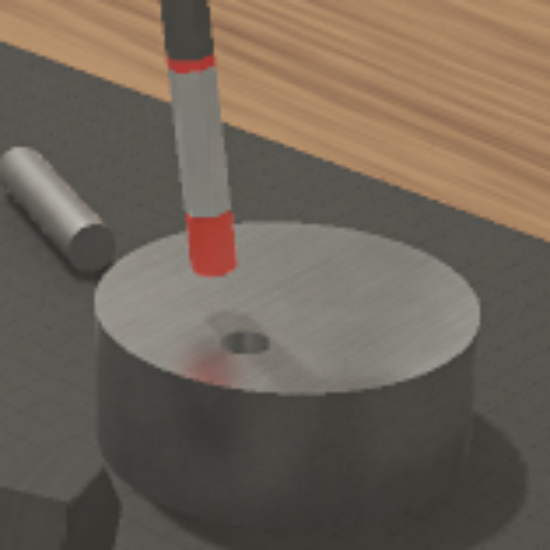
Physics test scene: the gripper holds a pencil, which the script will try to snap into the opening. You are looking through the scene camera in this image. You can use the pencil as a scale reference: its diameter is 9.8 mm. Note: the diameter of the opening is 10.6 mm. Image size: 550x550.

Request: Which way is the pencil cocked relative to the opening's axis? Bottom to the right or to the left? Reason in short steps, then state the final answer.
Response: Bottom at (214,270)
50 mm back along its center line: (188,35)
If it were straight, that would be at (218,39)
The difference has a component of 30.8 px to the left
At about 5.06 px/mm, that's 30.8 / 5.06 = 6.1 mm
Its rear end leans asin(6.1 / 50) = 7° that way, so its bottom points to the right
Answer: right

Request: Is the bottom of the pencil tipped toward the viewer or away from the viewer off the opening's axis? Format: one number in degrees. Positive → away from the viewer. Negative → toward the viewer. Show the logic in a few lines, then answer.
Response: If it were straight, the pencil would be seen about 65° from end-on
It's seen about 69° from end-on
Its rear end leans 69 - 65 = 4° away from the viewer, so its bottom points toward the viewer
Answer: -4

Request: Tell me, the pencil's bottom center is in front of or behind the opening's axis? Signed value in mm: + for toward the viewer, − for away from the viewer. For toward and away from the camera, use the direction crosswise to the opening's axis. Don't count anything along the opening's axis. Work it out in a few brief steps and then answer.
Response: Bottom at (214,270), opening at (246,342)
Gap along the axis ≈ 9.3 mm
Pushed straight in, it lands at (214,310)
Its miss has a component of 31.1 px away from the viewer
Scale that way ≈ 2.16 px/mm
Offset = 31.1 / 2.16 = 14.4 mm
Answer: -14.4

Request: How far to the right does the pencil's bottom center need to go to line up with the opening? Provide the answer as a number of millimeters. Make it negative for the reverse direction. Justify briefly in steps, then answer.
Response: Bottom at (214,270), opening at (246,342)
Gap along the axis ≈ 9.3 mm
Pushed straight in, it lands at (214,310)
Its miss has a component of 32.6 px to the left
Scale that way ≈ 4.79 px/mm
Offset = 32.6 / 4.79 = 6.8 mm
Answer: 6.8

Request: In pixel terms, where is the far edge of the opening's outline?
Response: (246,331)

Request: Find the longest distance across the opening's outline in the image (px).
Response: 51 px

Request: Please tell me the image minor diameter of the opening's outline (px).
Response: 23 px

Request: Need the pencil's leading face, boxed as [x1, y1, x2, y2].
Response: [196, 263, 233, 277]

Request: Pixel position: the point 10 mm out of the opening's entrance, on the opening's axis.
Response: (247,299)

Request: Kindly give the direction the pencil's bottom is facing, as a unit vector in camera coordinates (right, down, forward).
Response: [0.07, 0.86, 0.50]
